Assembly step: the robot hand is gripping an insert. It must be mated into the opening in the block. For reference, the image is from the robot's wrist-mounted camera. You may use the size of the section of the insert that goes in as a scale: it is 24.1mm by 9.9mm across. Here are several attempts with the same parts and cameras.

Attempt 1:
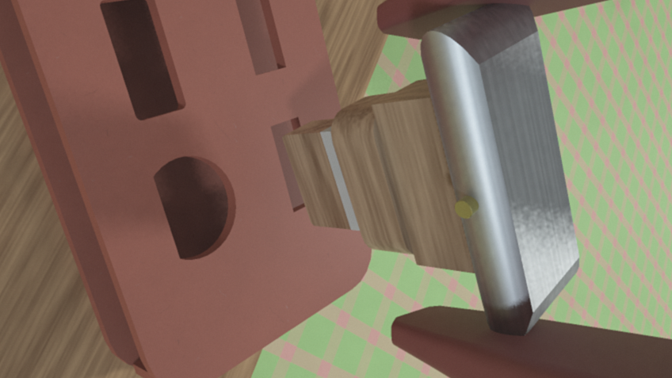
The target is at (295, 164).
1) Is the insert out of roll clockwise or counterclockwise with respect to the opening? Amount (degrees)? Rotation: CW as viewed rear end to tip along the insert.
Counterclockwise, 5.5 deg
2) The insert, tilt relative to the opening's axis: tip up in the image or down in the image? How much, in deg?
Up, 0.8 deg
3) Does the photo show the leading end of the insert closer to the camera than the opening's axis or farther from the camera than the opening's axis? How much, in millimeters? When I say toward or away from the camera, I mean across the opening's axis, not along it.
Closer, 7 mm
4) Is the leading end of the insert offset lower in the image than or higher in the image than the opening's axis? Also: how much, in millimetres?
Lower, 3 mm
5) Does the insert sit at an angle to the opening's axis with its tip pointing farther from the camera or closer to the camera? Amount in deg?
Closer, 0.4 deg
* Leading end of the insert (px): (309, 173)
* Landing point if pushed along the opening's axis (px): (276, 174)
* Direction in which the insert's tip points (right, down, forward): [-0.66, -0.03, 0.75]

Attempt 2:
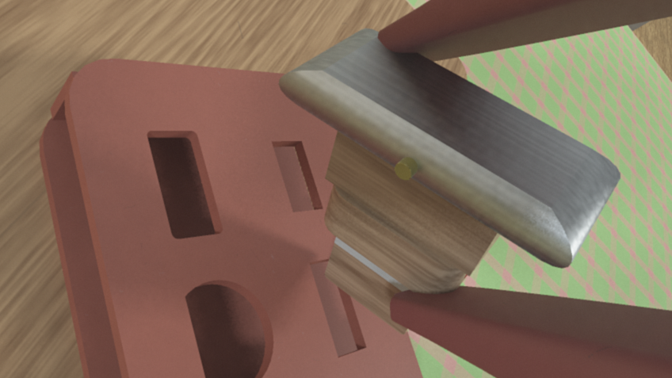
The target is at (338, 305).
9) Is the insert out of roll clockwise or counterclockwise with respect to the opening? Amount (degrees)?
Counterclockwise, 23.9 deg
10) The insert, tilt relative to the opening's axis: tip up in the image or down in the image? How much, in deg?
Down, 25.2 deg
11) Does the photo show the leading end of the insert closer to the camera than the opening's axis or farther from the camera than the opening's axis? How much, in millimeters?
Farther, 4 mm
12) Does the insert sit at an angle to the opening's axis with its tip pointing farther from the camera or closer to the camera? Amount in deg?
Farther, 18.1 deg
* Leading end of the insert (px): (373, 293)
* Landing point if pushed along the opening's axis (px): (350, 301)
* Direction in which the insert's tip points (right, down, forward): [-0.16, 0.67, 0.72]

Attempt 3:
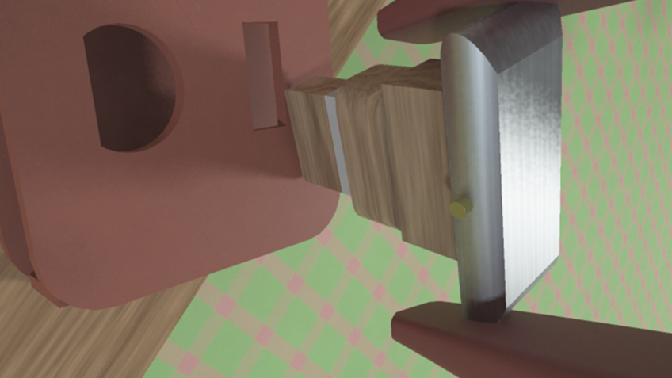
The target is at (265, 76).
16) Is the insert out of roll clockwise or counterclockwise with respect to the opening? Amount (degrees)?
Counterclockwise, 14.8 deg
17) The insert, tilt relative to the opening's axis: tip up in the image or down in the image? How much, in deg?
Up, 7.1 deg
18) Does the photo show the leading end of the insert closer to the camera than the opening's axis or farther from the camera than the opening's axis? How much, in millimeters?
Farther, 11 mm
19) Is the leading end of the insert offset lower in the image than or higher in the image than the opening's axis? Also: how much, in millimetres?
Lower, 13 mm
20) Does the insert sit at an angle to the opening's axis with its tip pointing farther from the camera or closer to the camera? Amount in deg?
Closer, 0.6 deg
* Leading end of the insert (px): (308, 128)
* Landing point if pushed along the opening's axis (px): (303, 128)
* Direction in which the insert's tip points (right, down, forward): [-0.67, -0.23, 0.71]

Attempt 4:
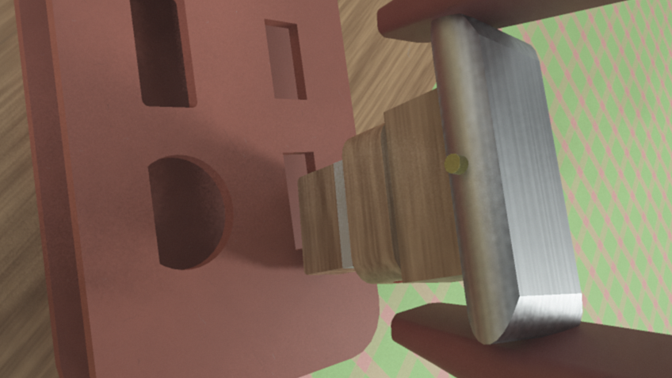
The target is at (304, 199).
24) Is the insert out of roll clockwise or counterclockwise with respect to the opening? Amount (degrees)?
Clockwise, 9.2 deg
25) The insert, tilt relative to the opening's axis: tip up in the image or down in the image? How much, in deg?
Down, 5.9 deg
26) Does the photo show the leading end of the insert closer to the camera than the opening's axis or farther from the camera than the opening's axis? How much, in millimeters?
0 mm
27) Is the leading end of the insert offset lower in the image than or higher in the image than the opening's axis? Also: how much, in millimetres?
Lower, 7 mm
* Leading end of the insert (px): (315, 227)
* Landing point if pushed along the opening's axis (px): (309, 227)
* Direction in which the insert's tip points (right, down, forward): [-0.63, 0.22, 0.75]
